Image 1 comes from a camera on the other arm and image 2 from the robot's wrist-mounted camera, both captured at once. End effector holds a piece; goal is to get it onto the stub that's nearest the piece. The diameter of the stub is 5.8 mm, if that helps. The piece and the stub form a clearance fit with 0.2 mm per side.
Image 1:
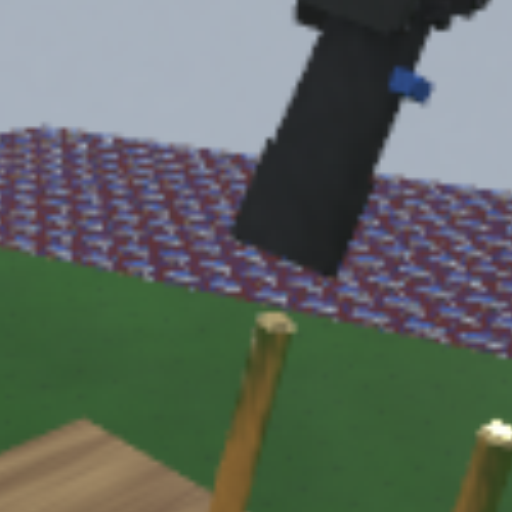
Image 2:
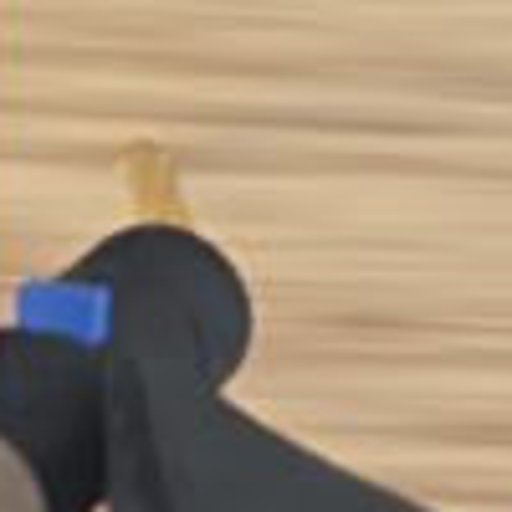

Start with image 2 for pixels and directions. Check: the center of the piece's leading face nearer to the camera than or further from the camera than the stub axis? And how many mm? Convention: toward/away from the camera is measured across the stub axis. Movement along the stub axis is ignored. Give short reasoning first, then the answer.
Image 2: leading end at (161,314), stub at (176,261)
Image 1: leading end at (281,256), stub at (277,317)
Let g be the gap along the axis, d the offset away from image 2's camera, and s the offset to the right in image 2
s ≈ -3.0 mm
In image 2 it looks 4.1 mm out along the axis: 0.27 g + 0.96 d + 0.02 s = 4.1
In image 1 it looks 9.1 mm out along the axis: 0.92 g + 0.05 d - 0.4 s = 9.1
Solving: g = 8.5 mm, d = 1.9 mm
Final answer: further, 1.9 mm
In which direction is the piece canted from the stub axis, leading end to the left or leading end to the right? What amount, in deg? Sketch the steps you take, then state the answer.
Leading end at (161,314)
30 mm back along its center line: (58,413)
If it were straight, that would be at (191,416)
The difference has a component of 126.6 px to the left
At about 12.4 px/mm, that's 126.6 / 12.4 = 10.2 mm
Its back end leans asin(10.2 / 30) = 20° that way, so its leading end points to the right
Final answer: right, 20°
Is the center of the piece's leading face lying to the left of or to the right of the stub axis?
left
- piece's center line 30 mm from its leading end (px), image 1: (358,72)
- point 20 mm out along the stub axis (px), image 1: (308,196)
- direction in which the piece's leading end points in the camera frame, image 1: [-0.38, 0.92, 0.07]
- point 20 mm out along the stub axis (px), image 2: (197,318)
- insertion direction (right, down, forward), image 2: [0.01, -0.16, 0.99]
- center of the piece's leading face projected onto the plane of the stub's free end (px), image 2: (153,289)
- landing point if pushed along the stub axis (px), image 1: (269,306)
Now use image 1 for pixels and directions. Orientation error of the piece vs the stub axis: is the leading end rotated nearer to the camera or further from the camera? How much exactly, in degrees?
nearer, 19°
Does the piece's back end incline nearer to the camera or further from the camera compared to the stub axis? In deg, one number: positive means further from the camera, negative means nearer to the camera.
+19
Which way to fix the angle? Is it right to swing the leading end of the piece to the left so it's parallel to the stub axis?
no
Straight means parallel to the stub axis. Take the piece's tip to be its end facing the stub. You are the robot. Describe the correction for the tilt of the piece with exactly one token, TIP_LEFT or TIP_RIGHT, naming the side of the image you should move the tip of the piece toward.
TIP_RIGHT
